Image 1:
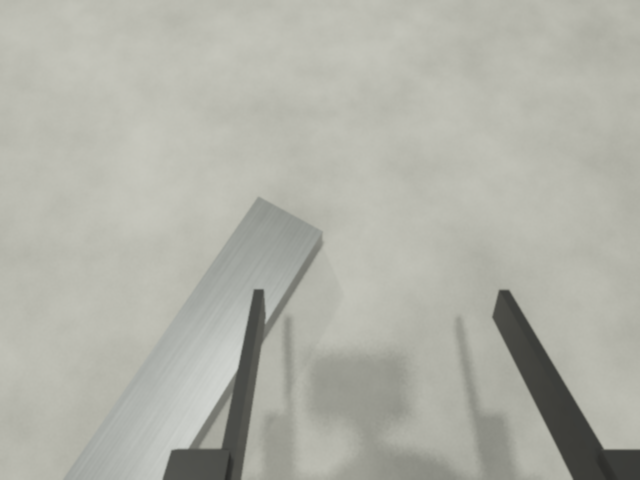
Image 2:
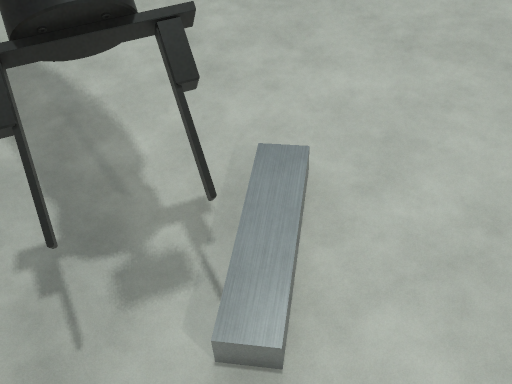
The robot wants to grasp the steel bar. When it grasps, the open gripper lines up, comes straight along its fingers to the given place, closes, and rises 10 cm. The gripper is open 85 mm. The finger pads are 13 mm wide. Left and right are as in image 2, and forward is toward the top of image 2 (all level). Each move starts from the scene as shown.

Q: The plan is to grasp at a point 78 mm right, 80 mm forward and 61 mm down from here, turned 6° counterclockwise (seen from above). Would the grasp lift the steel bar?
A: No

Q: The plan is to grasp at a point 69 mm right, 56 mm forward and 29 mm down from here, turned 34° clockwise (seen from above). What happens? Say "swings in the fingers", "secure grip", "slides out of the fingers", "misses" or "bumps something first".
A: misses

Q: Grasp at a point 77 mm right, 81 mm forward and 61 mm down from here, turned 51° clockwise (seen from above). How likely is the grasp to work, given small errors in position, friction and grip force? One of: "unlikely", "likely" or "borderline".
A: unlikely
